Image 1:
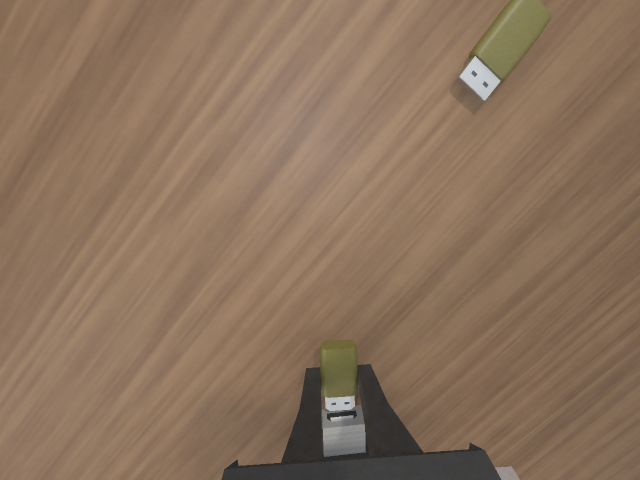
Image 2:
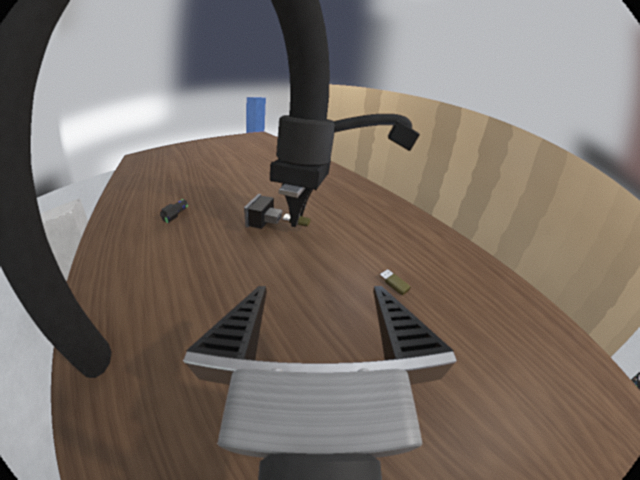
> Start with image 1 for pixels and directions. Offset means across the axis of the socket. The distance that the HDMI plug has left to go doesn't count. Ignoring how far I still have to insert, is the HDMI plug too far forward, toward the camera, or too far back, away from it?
It's too far forward.
